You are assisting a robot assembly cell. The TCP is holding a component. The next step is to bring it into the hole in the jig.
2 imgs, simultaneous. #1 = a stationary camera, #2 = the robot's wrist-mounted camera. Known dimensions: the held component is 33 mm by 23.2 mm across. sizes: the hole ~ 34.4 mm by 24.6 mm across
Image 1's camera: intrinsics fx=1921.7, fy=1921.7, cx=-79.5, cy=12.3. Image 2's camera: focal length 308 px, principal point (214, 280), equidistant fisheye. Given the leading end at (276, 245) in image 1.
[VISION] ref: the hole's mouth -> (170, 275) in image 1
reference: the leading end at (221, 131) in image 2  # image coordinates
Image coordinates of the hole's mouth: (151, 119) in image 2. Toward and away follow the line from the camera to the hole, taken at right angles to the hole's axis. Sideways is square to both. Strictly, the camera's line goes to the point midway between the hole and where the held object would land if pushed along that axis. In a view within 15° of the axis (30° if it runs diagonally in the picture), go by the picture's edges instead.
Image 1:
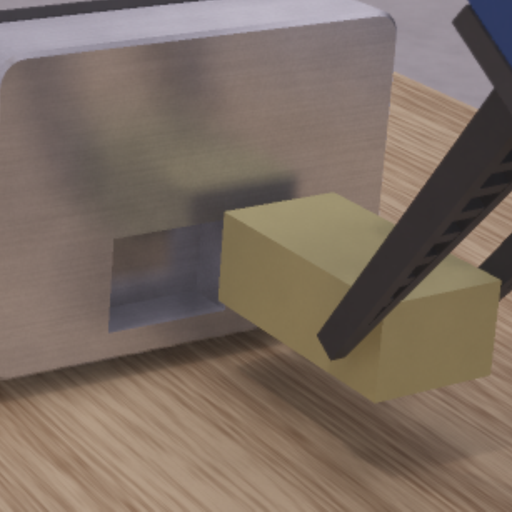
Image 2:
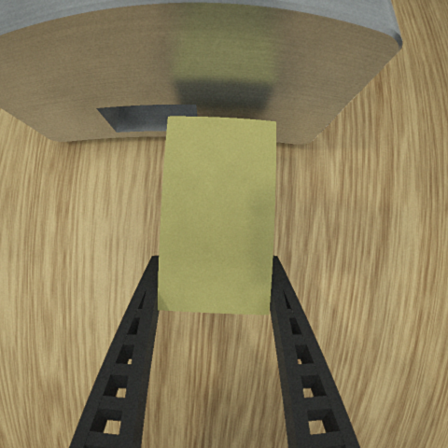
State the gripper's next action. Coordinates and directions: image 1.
Move the component 19.9 mm down in the image and 17.8 mm closer to the camera. Then slide it straight in.
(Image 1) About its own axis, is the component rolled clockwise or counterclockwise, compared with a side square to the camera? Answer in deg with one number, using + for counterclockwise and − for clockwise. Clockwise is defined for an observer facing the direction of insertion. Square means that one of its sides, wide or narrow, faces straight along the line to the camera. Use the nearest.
+33
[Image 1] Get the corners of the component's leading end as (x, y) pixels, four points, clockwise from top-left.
(224, 211), (333, 192), (326, 278), (218, 300)
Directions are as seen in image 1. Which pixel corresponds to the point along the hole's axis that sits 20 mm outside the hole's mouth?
(218, 306)
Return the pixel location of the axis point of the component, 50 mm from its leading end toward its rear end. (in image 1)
(411, 325)
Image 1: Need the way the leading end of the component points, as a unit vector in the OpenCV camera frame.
[-0.45, -0.25, 0.86]
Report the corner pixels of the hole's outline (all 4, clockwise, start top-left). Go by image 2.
(96, 108), (196, 104), (199, 131), (116, 132)
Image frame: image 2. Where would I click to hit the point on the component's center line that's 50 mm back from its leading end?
(214, 278)
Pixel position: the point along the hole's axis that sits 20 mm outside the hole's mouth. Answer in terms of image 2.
(146, 169)
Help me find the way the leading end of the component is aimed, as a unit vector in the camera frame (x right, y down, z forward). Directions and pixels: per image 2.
[0.05, -0.99, -0.10]
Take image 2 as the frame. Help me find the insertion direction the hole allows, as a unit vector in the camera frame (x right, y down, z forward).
[0.05, -0.99, -0.10]
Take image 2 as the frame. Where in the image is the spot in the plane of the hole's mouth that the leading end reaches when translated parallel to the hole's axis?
(222, 112)
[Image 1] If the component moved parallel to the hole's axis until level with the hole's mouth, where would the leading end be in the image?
(259, 235)
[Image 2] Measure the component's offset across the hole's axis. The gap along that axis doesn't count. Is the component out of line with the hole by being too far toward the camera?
Yes
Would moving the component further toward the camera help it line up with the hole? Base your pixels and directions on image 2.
No
